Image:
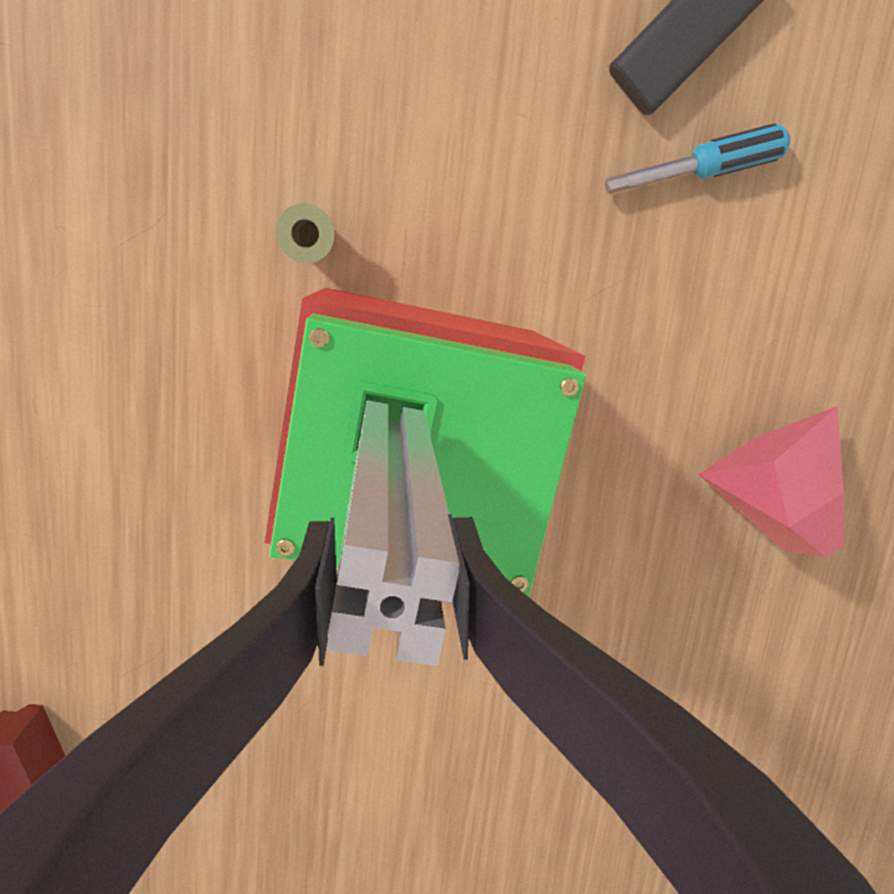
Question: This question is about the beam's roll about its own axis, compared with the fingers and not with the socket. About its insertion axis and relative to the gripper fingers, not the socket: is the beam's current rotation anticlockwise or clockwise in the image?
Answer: clockwise
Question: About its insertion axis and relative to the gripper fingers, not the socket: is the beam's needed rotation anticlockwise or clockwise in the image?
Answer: anticlockwise
